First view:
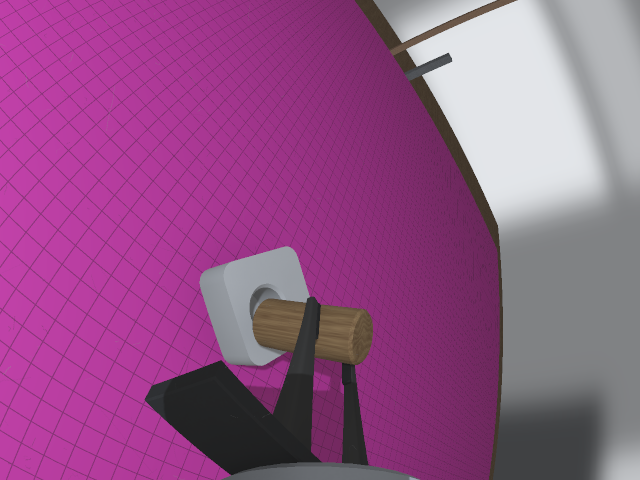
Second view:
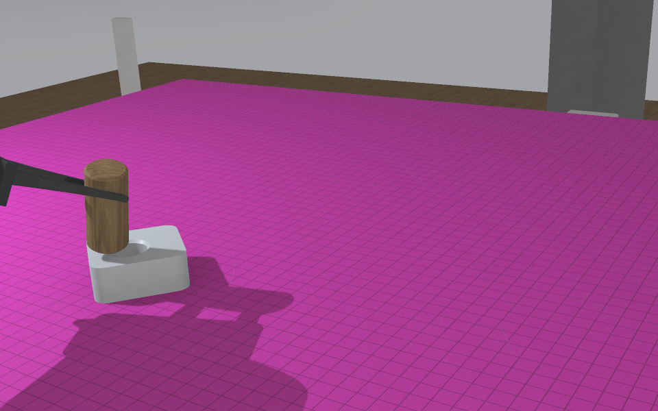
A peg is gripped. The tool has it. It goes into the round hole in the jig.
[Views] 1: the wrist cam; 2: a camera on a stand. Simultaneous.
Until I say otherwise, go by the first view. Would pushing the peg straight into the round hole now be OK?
No. Swing the peg's tail end 13 degrees up in the image and 9 degrees towards the camera, pivoting on its tip. Shift the peg 7.2 mm up in the image and 10.9 mm away from the camera. Then guide it straight in.
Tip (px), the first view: (266, 322)
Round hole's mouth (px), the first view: (269, 309)
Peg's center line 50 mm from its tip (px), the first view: (344, 334)
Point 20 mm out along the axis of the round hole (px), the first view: (293, 306)
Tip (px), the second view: (107, 243)
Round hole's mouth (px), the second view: (126, 248)
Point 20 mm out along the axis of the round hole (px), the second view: (123, 222)
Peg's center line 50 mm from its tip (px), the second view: (106, 182)
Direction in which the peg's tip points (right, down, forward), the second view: [-0.12, 0.84, 0.53]
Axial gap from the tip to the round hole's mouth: 7.7 mm
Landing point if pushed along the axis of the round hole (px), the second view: (109, 253)
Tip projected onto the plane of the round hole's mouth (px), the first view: (258, 323)

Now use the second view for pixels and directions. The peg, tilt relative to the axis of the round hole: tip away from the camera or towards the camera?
Away

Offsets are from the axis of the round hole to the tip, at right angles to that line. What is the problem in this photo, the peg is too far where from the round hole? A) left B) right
A

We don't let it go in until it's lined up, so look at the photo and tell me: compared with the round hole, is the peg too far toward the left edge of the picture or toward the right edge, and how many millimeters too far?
Toward the left edge, 12.2 mm
